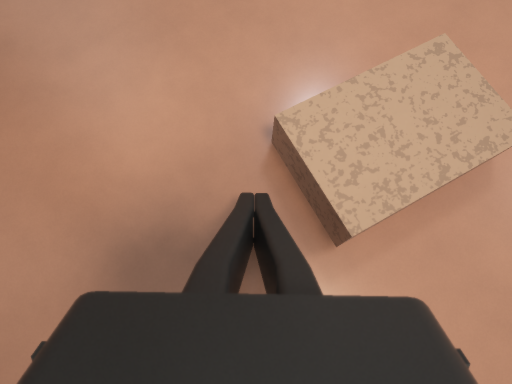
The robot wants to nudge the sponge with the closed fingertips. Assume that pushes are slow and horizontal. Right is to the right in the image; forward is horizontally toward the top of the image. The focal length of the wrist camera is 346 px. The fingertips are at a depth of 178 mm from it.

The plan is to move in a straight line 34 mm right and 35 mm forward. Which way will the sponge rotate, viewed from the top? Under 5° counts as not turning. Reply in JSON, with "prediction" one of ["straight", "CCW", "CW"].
{"prediction": "CW"}

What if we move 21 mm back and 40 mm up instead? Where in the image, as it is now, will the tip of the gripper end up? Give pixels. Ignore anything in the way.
(254, 240)
